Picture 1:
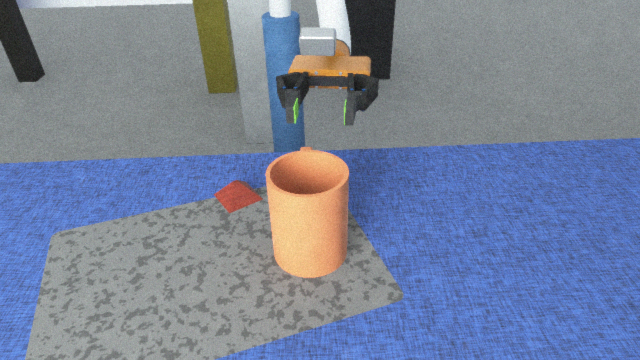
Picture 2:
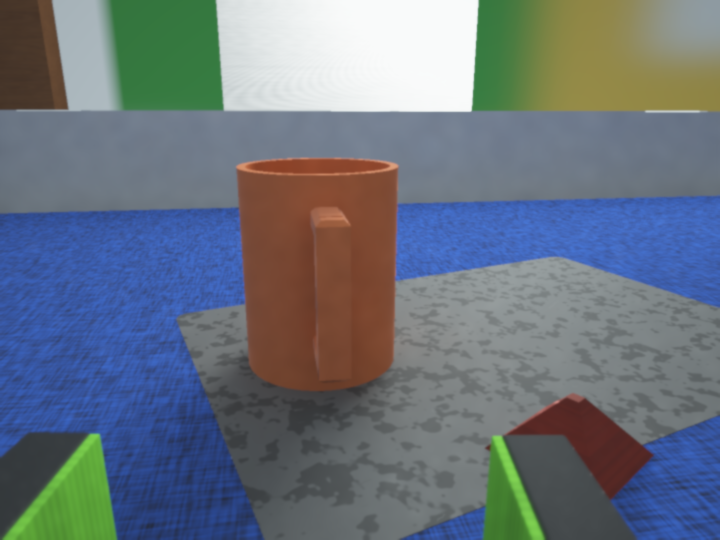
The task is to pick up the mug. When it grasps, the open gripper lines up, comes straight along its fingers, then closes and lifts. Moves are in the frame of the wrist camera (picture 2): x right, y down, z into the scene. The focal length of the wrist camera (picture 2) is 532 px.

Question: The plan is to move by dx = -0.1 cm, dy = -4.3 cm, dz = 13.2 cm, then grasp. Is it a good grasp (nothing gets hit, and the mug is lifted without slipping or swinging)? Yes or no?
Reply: Yes

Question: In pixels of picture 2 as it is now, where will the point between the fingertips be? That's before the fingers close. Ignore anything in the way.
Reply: (332, 250)

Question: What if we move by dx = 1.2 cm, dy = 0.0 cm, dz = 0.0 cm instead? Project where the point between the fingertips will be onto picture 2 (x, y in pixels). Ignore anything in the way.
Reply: (377, 495)

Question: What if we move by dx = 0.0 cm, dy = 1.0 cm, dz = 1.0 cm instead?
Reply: (304, 528)

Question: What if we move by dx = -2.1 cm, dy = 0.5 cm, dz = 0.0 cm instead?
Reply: (161, 524)

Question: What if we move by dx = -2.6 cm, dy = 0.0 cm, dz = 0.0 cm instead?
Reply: (133, 493)

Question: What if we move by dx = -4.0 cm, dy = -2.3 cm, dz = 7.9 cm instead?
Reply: (196, 311)

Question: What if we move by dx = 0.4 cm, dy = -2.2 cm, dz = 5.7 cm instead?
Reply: (340, 320)

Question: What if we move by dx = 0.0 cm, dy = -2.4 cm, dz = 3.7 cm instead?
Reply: (317, 321)
